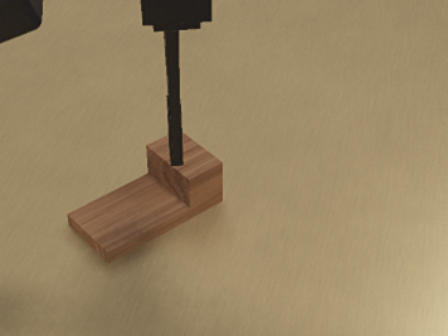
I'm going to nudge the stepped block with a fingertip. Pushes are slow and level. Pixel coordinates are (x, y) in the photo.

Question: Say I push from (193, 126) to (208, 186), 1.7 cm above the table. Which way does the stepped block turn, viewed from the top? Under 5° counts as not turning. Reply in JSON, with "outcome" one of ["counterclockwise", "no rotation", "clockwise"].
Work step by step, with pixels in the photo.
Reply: In the photo, it goes mostly down.
The center of mass is at (162, 190).
The push's line passes right of the center of mass.
Pushing down, right of the center of mass, turns it clockwise.
Answer: {"outcome": "clockwise"}
